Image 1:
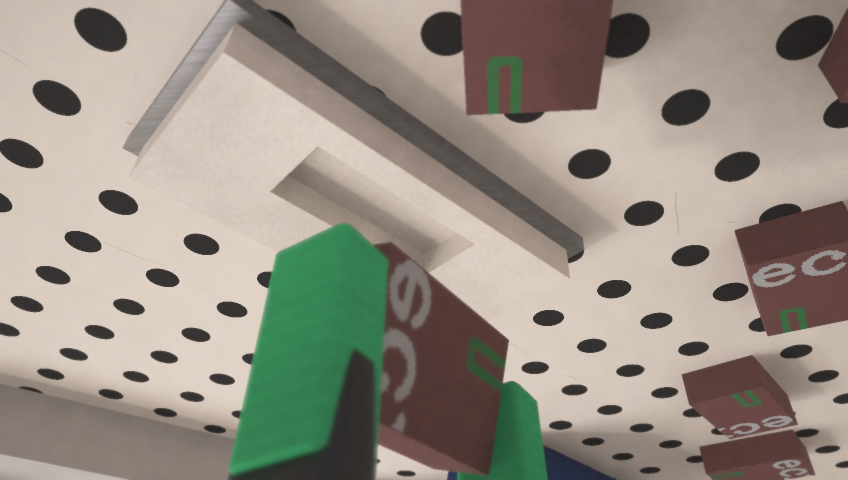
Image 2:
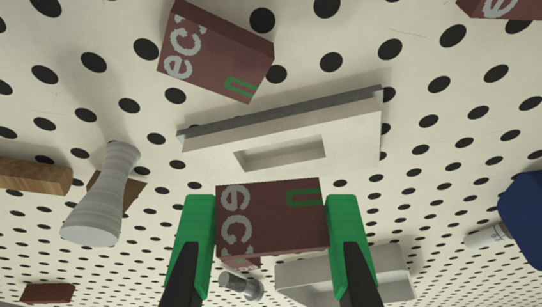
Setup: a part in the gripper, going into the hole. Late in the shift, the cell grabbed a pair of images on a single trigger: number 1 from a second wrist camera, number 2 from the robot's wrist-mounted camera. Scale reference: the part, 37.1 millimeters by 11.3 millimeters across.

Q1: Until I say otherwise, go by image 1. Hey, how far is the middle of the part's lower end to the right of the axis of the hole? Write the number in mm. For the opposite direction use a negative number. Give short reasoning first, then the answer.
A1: Leading end at [429, 298], hole at [376, 219]
Gap along the axis ≈ 31.2 mm
Pushed straight in, it lands at [435, 168]
Its miss has a component of 54.0 px to the right
Scale that way ≈ 4.71 px/mm
Offset = 54.0 / 4.71 = 11.5 mm
So: 11.5
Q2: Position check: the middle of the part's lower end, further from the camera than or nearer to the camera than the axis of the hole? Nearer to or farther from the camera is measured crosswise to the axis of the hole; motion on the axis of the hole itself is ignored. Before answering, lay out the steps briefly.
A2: Image 1: leading end at [429, 298], hole at [376, 219]
Image 2: leading end at [267, 186], hole at [280, 154]
Let g be the gap along the axis, d the offset away from image 1's camera, and s the offset to the right in image 1
s ≈ 11.5 mm
In image 1 it looks 12.3 mm out along the axis: 0.76 g + 0.65 d - 0.04 s = 12.3
In image 2 it looks -5.5 mm across the axis (right is positive): 0.75 d + 0.66 s = -5.5
Solving: g = 31.7 mm, d = -17.5 mm
So: nearer
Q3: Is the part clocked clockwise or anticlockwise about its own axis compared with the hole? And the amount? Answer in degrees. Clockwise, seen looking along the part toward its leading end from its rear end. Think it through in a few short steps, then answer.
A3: Across its leading end, its midline runs from [403, 300] to [457, 296]
Matched to the hole, that would run from [409, 303] to [452, 292]
So it's rolled about 15° clockwise
So: clockwise, 15°
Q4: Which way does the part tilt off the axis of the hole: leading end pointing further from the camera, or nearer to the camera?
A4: nearer
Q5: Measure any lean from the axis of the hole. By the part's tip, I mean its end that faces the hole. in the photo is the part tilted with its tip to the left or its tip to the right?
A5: right
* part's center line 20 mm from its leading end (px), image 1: [404, 416]
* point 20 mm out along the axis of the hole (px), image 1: [367, 294]
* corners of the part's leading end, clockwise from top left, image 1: [334, 249], [391, 241], [509, 339], [457, 340]
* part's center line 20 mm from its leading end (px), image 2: [272, 241]
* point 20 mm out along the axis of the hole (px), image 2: [282, 188]
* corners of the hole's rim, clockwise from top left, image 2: [232, 152], [321, 133], [326, 157], [244, 172]
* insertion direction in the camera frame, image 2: [-0.03, -0.77, 0.64]
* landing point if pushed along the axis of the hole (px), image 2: [266, 127]
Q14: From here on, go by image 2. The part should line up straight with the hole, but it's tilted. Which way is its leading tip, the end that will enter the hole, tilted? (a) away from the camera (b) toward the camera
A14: b
